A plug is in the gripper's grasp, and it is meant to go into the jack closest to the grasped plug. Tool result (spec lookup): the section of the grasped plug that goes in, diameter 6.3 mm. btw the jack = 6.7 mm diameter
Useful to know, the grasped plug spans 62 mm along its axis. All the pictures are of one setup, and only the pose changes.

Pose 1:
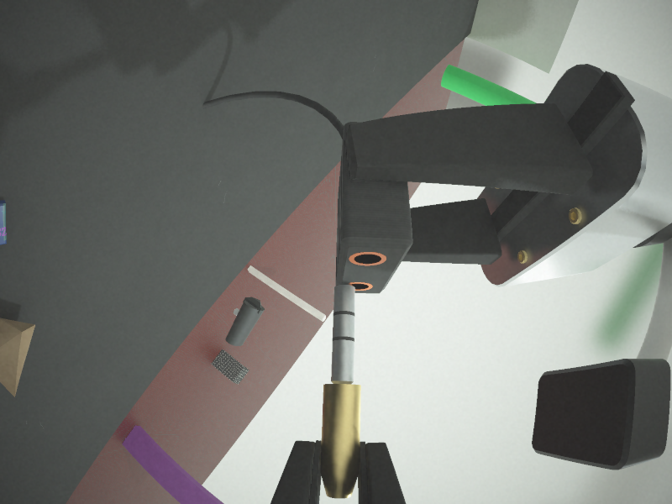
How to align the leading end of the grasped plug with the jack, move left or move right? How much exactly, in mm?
right, 4 mm
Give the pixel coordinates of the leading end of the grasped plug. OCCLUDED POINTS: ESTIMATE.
(344, 285)

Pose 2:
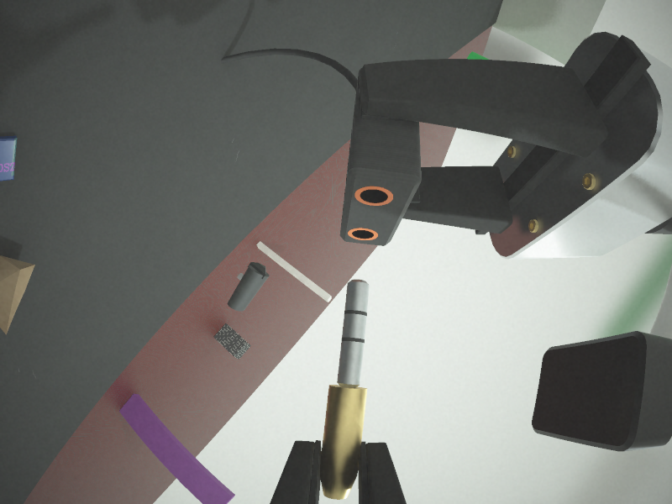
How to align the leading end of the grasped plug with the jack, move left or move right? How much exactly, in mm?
0 mm
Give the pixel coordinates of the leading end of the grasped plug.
(358, 281)

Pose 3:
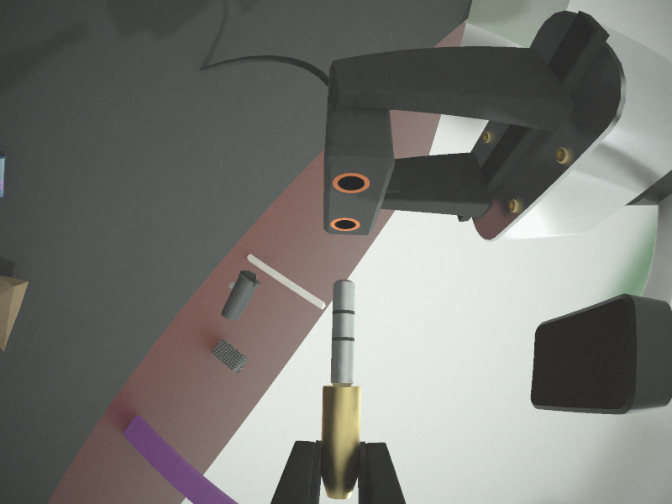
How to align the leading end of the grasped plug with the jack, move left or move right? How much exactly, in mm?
0 mm
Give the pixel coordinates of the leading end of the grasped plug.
(344, 281)

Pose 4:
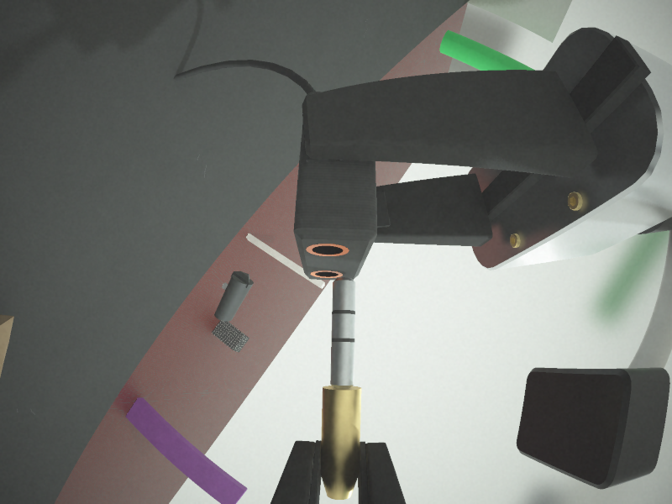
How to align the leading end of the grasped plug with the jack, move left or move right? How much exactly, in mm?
left, 5 mm
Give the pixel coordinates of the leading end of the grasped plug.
(344, 279)

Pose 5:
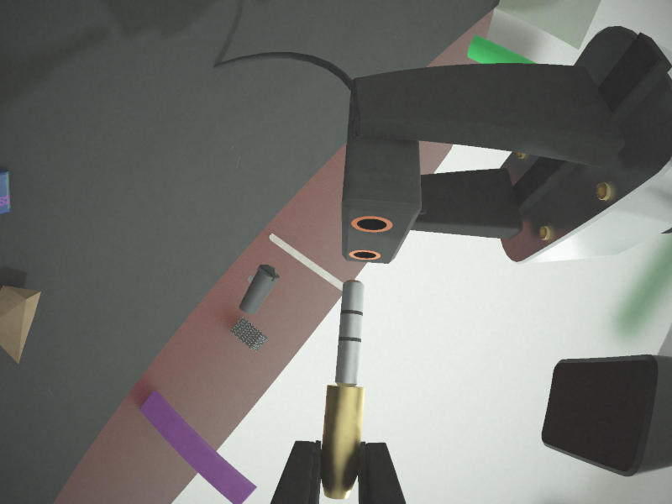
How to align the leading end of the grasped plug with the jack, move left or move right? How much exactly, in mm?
right, 3 mm
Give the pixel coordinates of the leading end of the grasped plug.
(353, 281)

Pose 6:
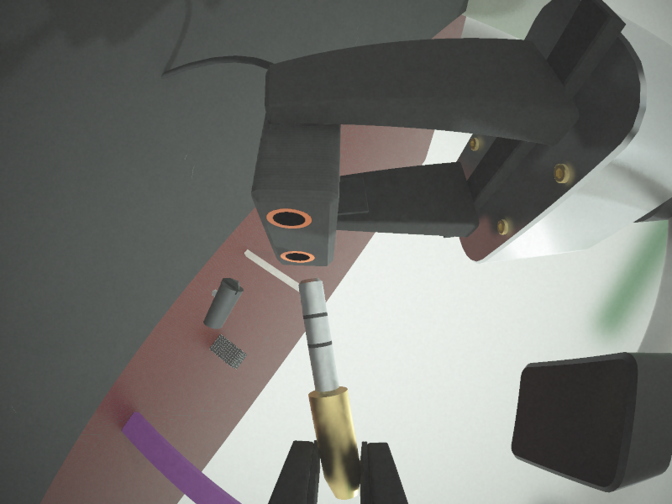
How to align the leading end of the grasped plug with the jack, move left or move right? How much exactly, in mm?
left, 4 mm
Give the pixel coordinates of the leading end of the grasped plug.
(309, 279)

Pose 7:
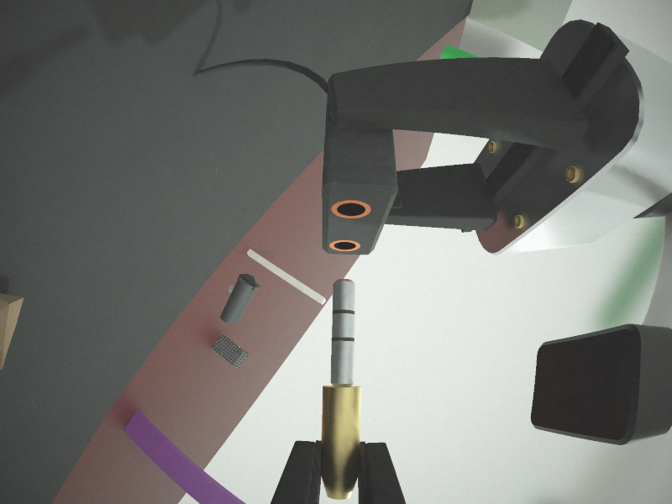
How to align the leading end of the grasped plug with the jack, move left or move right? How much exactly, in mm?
0 mm
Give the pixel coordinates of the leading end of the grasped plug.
(344, 280)

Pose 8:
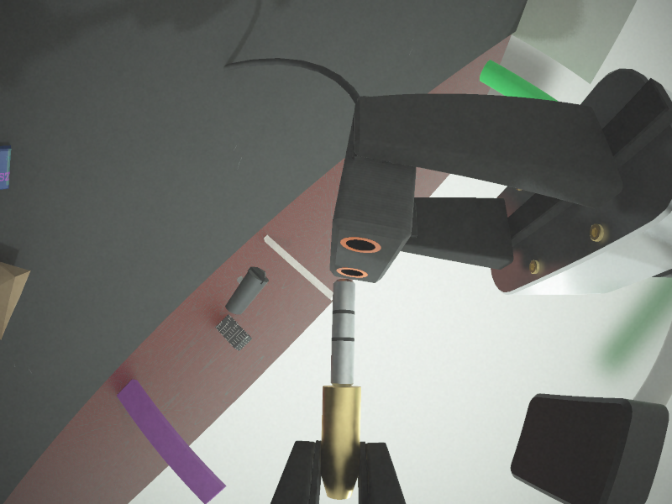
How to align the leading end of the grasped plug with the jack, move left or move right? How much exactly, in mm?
right, 2 mm
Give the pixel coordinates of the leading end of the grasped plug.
(344, 280)
